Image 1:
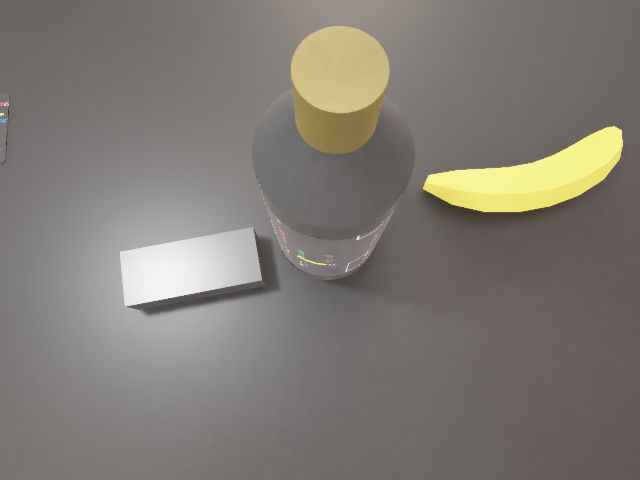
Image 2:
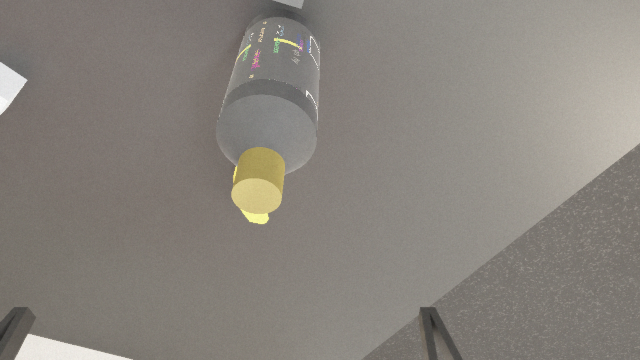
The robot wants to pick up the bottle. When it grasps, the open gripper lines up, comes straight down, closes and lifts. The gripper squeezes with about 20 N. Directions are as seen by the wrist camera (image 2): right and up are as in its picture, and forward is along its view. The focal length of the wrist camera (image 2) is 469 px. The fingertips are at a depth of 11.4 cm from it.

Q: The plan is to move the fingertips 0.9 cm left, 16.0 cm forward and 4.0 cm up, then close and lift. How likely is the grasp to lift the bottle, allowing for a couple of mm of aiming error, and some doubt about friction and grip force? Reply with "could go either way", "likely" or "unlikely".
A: likely

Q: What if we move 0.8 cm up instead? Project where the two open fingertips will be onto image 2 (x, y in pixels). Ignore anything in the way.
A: (32, 279) and (419, 279)

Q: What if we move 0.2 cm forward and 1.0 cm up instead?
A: (37, 268) and (417, 267)

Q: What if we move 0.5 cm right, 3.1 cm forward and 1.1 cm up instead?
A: (108, 247) and (413, 246)

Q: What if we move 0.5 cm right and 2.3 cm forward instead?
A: (95, 290) and (417, 289)
